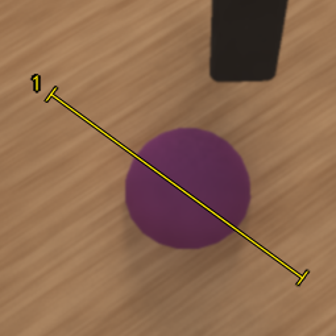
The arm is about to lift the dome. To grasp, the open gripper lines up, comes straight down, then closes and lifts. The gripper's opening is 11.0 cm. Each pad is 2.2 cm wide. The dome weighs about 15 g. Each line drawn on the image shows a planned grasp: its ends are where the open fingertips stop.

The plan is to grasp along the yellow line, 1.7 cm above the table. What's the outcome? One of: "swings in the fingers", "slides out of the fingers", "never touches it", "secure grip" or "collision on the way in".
slides out of the fingers
